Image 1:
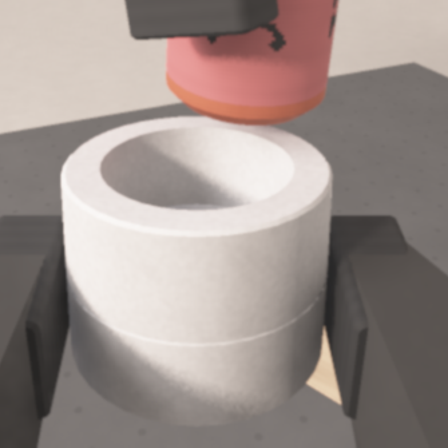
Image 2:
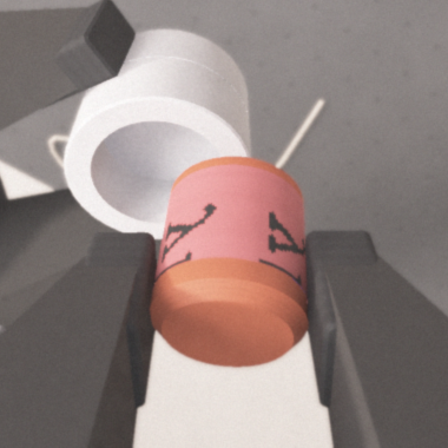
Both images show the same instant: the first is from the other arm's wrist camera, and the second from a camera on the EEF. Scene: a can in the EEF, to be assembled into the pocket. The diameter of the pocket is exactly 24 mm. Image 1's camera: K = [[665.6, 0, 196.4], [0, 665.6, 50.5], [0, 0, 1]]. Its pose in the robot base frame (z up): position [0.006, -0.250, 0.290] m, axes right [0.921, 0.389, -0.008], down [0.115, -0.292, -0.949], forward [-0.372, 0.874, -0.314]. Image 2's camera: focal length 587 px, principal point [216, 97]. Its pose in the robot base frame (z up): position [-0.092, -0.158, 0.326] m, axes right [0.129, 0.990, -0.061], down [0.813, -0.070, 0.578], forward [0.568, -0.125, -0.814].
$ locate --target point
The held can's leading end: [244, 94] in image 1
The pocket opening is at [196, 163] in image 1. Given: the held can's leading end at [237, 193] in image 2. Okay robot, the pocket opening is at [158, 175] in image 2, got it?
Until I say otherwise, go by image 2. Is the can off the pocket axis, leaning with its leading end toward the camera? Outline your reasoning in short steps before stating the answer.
If it were straight, the can would be seen about 43° from end-on
It's seen about 50° from end-on
Its rear end leans 50 - 43 = 7° away from the camera, so its leading end points toward the camera
=> yes

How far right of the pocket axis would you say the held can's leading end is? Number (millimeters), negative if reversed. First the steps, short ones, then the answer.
Leading end at [237, 193], pocket at [158, 175]
Gap along the axis ≈ 4.8 mm
Pushed straight in, it lands at [236, 174]
Its miss has a component of 78.1 px right
Scale that way ≈ 5.69 px/mm
Offset = 78.1 / 5.69 = 13.7 mm
=> 13.7

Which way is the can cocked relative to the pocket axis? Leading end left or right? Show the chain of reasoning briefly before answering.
Leading end at [237, 193]
20 mm back along its center line: [229, 300]
If it were straight, that would be at [240, 292]
The difference has a component of 9.2 px left
At about 7.04 px/mm, that's 9.2 / 7.04 = 1.3 mm
Its rear end leans asin(1.3 / 20) = 4° that way, so its leading end points right
=> right

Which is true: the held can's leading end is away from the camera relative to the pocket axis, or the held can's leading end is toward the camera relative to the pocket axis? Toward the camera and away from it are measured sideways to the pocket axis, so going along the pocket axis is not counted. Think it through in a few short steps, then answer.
Image 2: leading end at [237, 193], pocket at [158, 175]
Image 1: leading end at [244, 94], pocket at [196, 163]
Let g be the gap along the axis, d the offset away from image 2's camera, and s the offset to the right in image 2
s ≈ 13.7 mm
In image 2 it looks 1.3 mm out along the axis: 0.67 g + 0.74 d - 0.07 s = 1.3
In image 1 it looks 9.4 mm out along the axis: 0.91 g - 0.23 d + 0.35 s = 9.4
Solving: g = 4.7 mm, d = -1.2 mm
=> toward
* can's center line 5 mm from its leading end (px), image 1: [247, 62]
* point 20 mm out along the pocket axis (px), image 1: [196, 4]
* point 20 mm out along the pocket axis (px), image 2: [146, 266]
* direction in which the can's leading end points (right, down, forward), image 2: [0.08, -0.65, 0.76]
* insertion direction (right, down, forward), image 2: [0.01, -0.56, 0.83]
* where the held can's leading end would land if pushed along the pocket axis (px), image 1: [243, 126]
